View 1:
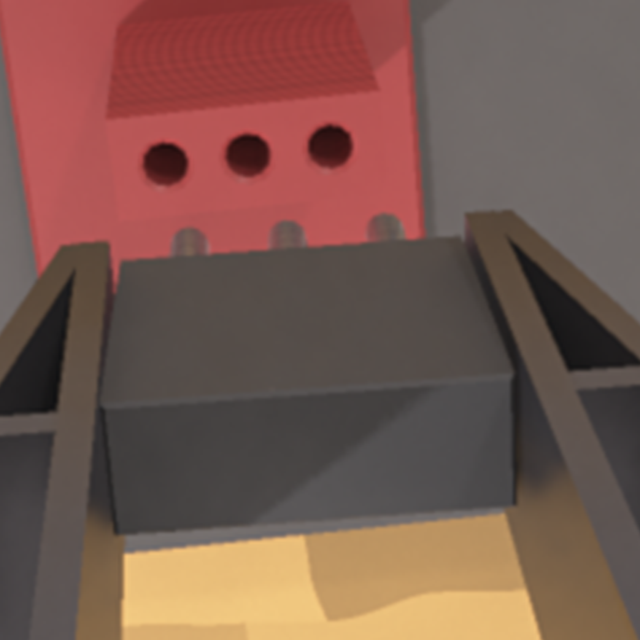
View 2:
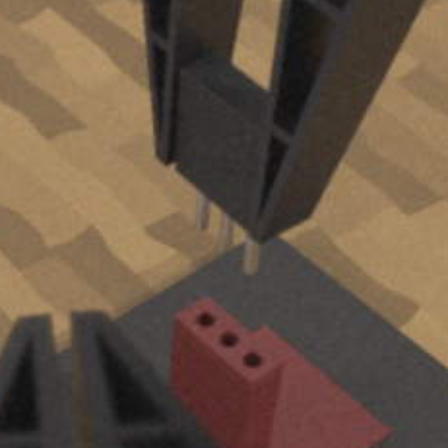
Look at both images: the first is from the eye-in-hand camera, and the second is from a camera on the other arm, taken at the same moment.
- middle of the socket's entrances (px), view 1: (248, 156)
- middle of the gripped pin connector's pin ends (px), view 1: (287, 238)
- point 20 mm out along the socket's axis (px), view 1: (256, 227)
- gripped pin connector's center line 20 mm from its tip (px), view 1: (296, 325)
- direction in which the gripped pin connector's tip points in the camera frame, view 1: [-0.03, -0.36, 0.93]
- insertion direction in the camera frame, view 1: [-0.04, -0.39, 0.92]
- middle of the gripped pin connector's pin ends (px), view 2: (225, 246)
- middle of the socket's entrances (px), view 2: (228, 338)
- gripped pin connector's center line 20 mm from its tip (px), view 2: (231, 179)
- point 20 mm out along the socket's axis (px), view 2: (236, 278)
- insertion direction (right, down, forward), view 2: [0.02, 0.63, 0.77]
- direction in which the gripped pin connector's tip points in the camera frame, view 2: [0.04, 0.61, 0.79]
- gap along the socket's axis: 0.0292 m
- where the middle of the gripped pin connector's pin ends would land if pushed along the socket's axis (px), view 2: (214, 336)
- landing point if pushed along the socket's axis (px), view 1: (271, 133)
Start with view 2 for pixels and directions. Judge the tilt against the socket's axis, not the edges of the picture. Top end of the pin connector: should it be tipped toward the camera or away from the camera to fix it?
away
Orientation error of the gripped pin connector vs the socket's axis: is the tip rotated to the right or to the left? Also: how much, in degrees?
0.8° right
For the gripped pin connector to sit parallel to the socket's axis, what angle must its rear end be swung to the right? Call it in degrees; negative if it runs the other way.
0.8
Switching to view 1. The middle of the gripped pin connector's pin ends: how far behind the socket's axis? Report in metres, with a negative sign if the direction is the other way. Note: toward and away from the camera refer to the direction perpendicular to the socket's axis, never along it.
-0.0021
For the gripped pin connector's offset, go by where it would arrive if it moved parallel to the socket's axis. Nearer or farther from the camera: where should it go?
farther
